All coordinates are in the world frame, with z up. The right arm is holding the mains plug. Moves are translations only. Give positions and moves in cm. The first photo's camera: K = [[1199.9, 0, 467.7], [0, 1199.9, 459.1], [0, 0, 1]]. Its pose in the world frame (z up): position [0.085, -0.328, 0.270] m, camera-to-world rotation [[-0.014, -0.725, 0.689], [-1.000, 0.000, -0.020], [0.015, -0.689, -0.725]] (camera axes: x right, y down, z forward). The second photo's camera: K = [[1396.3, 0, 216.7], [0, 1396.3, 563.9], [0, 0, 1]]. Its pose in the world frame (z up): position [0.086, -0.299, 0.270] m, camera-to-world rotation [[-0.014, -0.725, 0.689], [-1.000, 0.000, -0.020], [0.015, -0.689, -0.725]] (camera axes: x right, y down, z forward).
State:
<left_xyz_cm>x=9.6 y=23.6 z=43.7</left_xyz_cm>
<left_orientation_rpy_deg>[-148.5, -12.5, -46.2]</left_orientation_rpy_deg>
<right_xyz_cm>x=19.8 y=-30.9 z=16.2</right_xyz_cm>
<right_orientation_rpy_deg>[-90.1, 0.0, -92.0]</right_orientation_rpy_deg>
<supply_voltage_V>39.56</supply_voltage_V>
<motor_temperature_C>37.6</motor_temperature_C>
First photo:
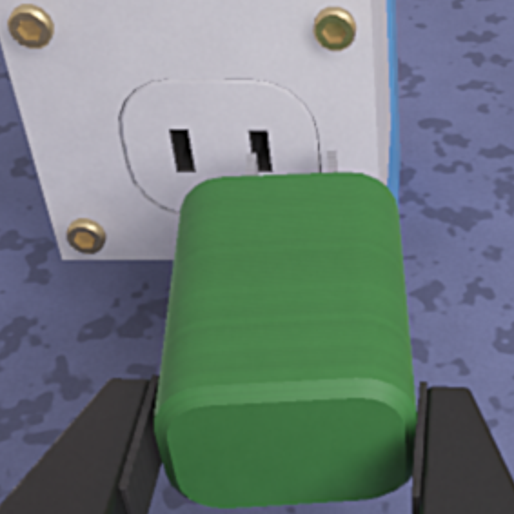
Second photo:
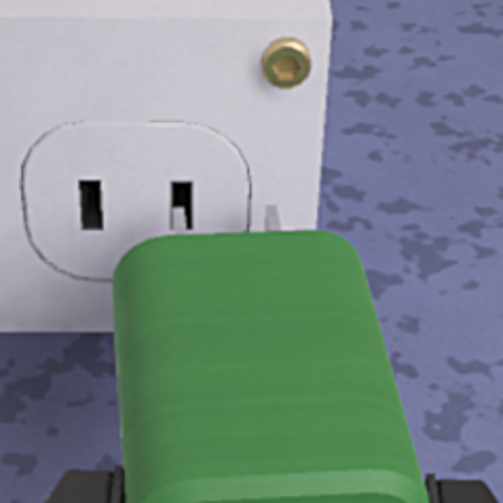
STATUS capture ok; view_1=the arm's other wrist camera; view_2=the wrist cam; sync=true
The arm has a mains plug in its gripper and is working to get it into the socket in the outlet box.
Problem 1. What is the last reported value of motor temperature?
37.6 C
